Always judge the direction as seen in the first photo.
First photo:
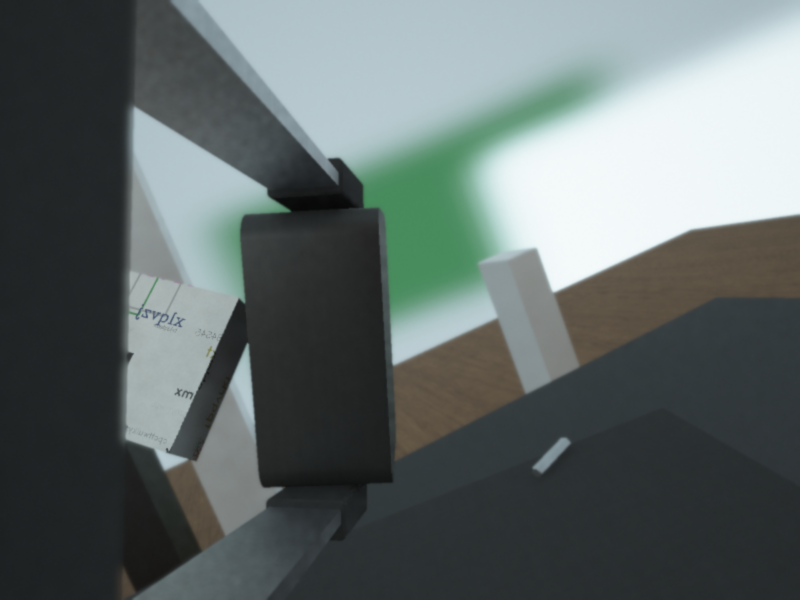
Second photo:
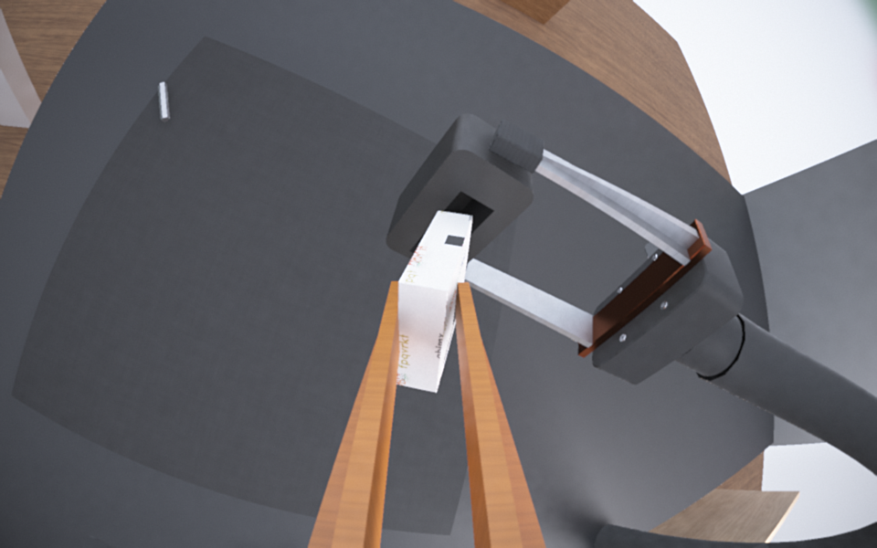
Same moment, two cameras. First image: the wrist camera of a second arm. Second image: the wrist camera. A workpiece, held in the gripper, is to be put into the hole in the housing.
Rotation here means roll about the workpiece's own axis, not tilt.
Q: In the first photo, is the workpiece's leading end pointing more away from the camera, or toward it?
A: toward
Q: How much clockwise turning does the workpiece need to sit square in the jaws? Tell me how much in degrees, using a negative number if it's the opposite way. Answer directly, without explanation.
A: 3.2
